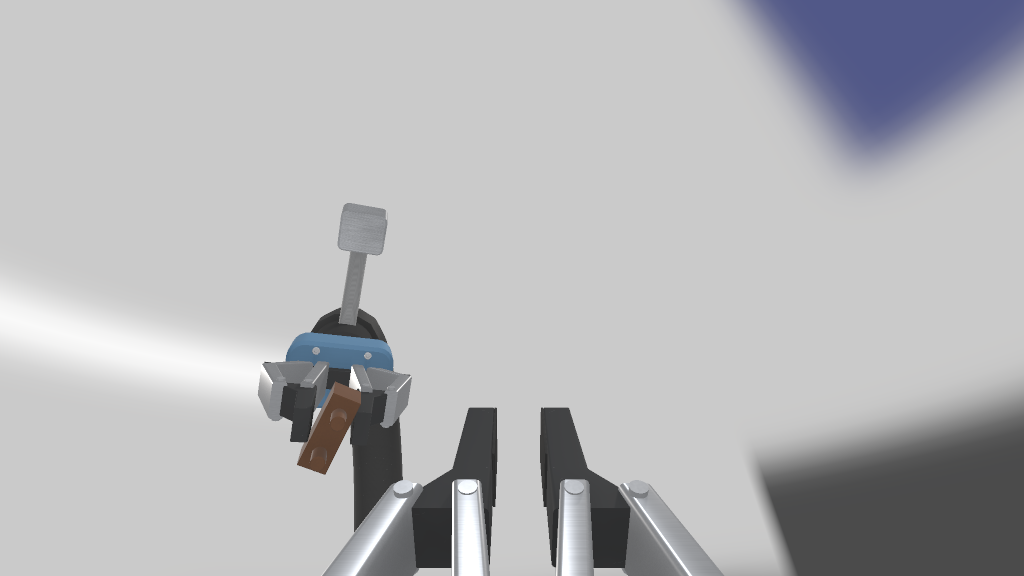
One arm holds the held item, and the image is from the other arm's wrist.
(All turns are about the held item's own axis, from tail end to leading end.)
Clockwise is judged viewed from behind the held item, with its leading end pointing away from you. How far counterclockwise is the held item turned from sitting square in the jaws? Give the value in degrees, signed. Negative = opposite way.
18
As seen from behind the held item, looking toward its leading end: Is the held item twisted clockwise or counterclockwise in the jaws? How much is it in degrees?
18° counterclockwise
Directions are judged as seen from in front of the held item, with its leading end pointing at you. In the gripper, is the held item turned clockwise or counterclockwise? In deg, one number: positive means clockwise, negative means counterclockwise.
18
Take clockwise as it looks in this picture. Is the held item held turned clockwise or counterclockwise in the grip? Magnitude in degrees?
18° clockwise
